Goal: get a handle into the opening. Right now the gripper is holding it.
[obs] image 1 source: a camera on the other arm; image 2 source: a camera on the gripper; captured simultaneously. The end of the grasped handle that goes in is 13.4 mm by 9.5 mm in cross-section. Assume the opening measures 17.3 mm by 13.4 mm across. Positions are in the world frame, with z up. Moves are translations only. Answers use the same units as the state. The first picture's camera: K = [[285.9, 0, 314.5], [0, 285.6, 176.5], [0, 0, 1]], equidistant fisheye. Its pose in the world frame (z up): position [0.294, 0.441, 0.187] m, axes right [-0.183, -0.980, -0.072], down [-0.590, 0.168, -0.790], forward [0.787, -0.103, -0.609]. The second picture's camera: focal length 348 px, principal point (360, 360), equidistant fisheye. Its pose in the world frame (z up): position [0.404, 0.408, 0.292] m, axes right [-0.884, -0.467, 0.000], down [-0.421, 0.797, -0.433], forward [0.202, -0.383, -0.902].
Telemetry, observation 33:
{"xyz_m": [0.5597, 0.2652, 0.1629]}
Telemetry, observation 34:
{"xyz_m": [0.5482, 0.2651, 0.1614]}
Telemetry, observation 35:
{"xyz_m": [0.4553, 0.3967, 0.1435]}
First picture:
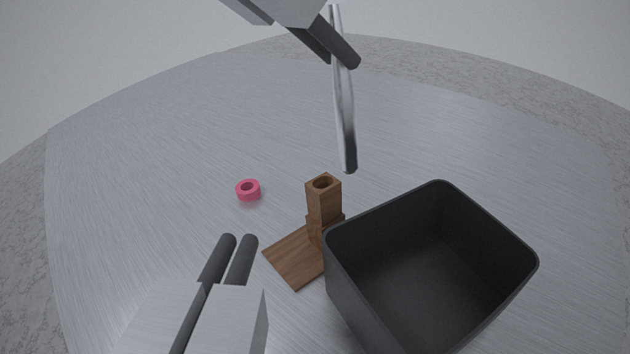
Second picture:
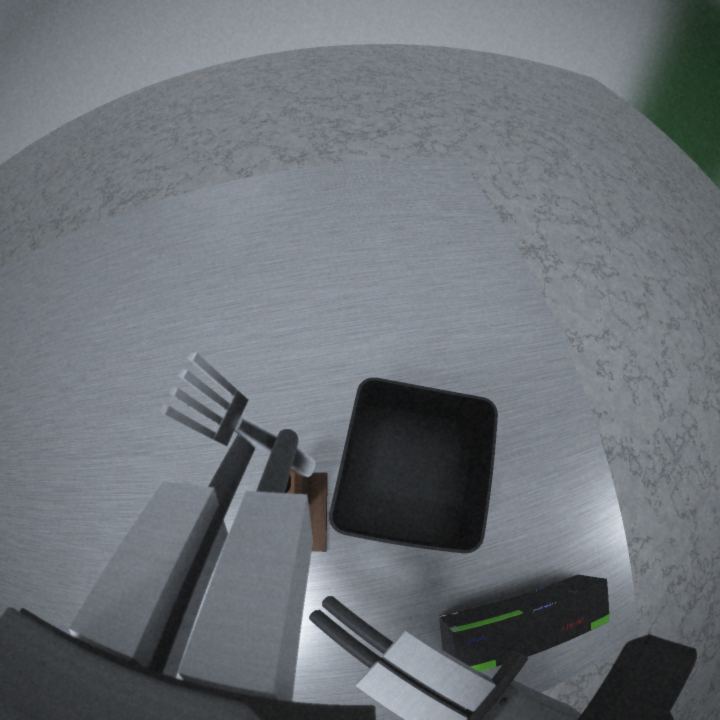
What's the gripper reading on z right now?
0.1435
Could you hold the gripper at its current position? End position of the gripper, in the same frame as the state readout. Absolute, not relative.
[0.4553, 0.3967, 0.1435]
